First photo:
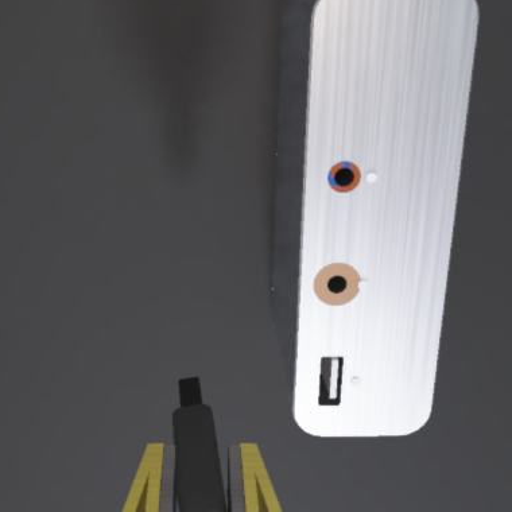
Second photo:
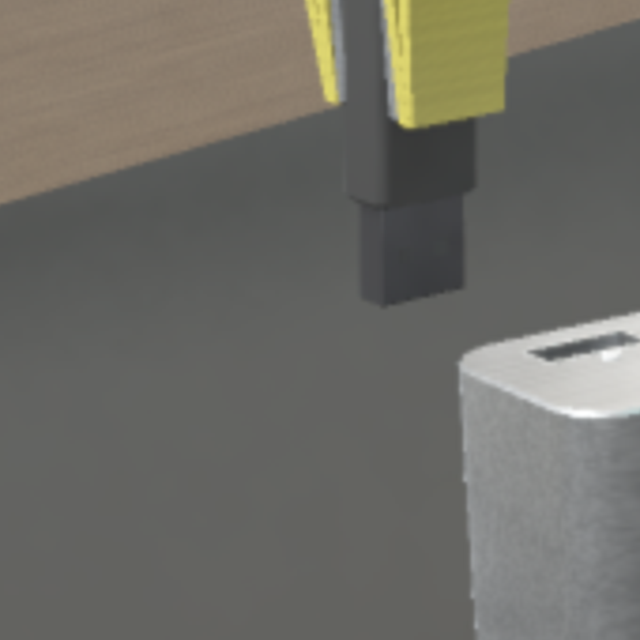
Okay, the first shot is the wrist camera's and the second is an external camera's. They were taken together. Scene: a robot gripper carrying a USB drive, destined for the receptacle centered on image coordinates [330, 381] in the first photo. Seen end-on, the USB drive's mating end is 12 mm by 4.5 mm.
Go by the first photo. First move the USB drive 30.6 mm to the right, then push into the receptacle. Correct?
No. Swing the USB drive's back end 3.7° to the left, pivoting on its tip. Twist it 7.1° clockwise, as seen from its back end. Then make that move, and guide it straight in.
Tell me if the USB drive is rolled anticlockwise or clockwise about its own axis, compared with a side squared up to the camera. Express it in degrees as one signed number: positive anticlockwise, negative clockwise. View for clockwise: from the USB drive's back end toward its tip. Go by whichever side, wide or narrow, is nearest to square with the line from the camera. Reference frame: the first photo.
2.2
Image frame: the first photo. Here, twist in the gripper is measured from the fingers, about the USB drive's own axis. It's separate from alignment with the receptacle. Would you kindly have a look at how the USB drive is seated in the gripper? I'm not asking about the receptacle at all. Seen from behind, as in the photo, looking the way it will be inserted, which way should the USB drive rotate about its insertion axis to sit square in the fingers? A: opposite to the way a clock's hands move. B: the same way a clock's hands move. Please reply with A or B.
B
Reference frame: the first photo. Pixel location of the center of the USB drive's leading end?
(192, 401)
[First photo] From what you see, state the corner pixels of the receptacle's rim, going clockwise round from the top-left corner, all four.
(320, 356), (343, 356), (340, 405), (317, 405)
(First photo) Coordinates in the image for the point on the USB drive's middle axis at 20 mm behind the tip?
(198, 461)
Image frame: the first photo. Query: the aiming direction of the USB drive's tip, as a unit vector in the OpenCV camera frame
[-0.07, -0.29, 0.95]
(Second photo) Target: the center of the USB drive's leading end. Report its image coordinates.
(412, 293)
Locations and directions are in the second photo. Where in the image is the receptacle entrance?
(585, 346)
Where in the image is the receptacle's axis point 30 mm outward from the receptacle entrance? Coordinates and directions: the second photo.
(569, 80)
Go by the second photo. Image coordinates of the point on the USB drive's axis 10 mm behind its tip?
(411, 210)
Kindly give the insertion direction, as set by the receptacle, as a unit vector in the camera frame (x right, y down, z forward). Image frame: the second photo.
[0.08, 0.98, 0.15]
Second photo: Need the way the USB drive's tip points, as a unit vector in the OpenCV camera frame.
[0.03, 0.98, 0.20]
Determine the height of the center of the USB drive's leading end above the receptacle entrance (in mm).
0.4
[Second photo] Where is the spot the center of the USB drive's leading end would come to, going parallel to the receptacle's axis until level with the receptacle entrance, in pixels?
(412, 296)
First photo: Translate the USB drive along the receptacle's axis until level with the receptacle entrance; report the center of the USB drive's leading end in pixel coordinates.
(192, 399)
